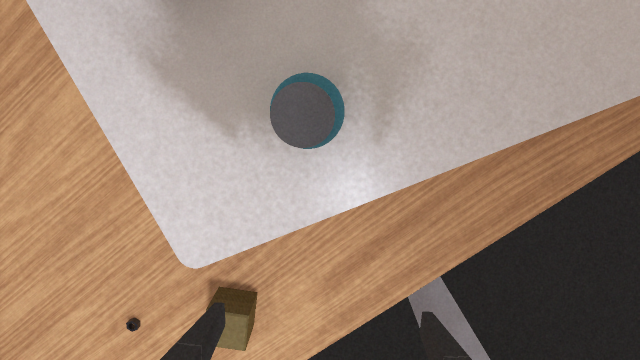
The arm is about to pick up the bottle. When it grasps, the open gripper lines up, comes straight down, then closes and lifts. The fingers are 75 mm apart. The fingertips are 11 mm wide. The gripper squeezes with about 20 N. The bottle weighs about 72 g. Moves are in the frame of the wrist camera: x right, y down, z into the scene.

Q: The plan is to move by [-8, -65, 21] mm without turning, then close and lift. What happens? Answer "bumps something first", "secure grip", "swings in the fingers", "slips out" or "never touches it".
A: slips out

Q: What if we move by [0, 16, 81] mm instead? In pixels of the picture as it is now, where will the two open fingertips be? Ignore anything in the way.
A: [262, 285] and [380, 290]

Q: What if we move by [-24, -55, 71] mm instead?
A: [219, 174] and [344, 178]
